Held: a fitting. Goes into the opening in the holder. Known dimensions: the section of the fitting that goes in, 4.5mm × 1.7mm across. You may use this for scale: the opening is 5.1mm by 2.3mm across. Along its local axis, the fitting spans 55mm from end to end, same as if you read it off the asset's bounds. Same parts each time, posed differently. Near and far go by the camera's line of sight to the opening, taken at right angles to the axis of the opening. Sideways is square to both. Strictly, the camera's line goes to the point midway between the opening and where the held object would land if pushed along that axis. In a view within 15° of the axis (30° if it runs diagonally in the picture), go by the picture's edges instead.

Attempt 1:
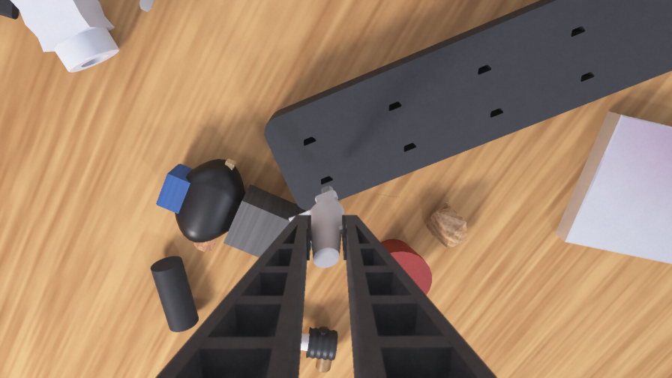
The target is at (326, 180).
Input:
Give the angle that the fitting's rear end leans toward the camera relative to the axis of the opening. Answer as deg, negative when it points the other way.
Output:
0
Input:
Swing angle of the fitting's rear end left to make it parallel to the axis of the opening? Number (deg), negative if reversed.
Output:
0
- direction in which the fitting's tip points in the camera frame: [-0.02, -0.33, 0.94]

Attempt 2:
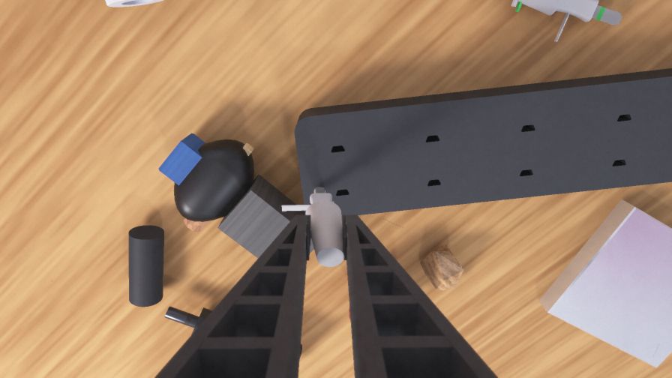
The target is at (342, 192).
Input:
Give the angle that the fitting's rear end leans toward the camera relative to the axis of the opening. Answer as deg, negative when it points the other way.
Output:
0
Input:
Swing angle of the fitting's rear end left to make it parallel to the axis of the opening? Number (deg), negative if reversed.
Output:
4
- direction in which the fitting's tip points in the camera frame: [-0.09, -0.32, 0.94]

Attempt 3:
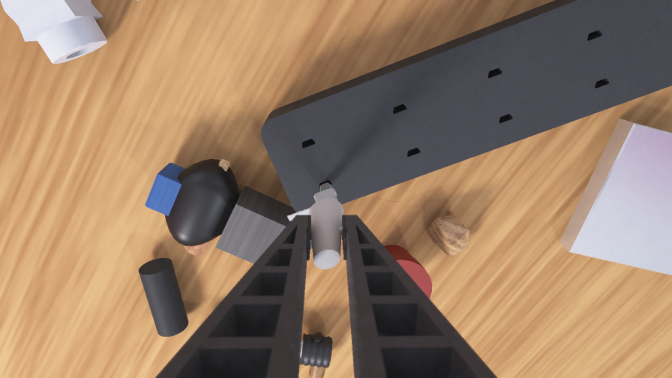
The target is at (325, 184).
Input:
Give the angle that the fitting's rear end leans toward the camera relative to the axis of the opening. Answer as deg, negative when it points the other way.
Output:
0
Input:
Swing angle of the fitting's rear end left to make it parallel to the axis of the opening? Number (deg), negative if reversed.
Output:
0
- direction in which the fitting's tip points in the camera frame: [-0.03, -0.36, 0.93]

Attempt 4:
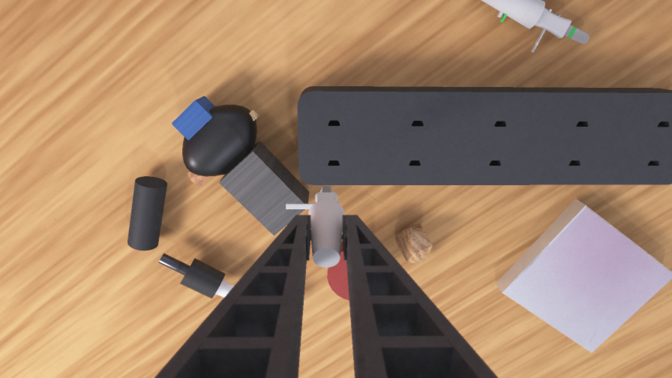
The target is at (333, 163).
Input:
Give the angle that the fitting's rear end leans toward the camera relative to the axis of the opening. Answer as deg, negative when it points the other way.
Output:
0
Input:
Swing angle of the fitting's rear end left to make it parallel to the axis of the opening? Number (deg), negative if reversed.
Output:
0
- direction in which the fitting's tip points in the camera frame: [-0.02, -0.33, 0.94]

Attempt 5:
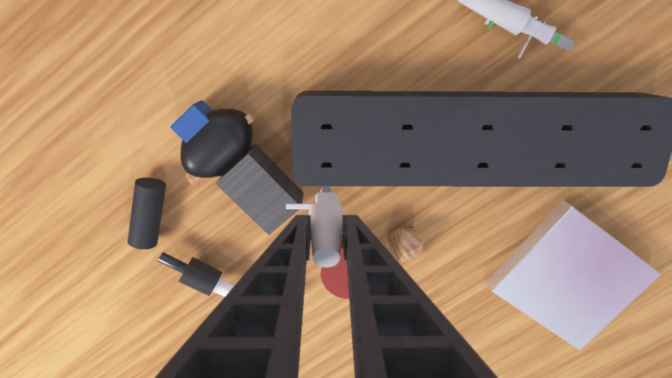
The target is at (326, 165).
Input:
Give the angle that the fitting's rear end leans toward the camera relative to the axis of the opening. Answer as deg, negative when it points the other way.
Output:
0
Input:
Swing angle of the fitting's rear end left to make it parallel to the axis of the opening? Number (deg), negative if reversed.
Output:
0
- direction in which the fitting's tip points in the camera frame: [-0.02, -0.33, 0.94]

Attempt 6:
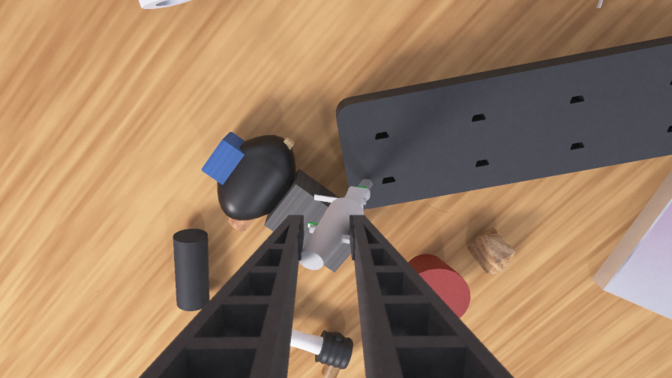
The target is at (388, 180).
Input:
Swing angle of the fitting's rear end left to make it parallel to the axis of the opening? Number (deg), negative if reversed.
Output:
-21
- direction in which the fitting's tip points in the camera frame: [0.33, -0.39, 0.86]

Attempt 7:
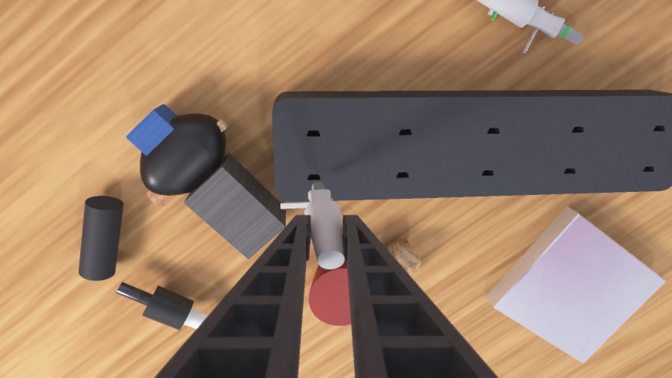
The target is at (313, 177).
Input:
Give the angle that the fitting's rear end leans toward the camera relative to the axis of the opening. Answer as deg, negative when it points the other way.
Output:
-2
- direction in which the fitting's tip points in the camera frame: [-0.10, -0.37, 0.92]

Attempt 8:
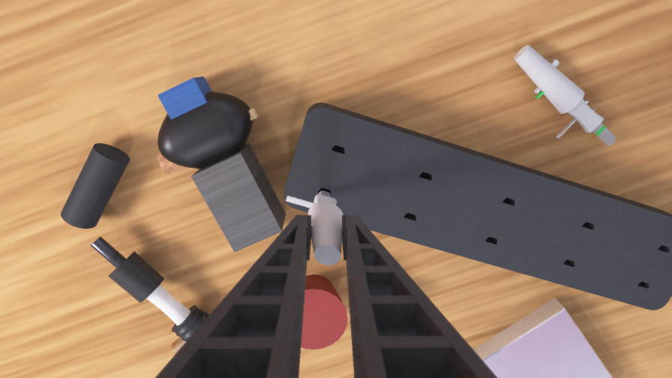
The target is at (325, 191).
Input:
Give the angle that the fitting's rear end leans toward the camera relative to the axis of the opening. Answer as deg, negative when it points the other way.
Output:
0
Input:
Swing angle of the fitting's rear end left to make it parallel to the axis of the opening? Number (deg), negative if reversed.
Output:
0
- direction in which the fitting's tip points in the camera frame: [-0.04, -0.28, 0.96]
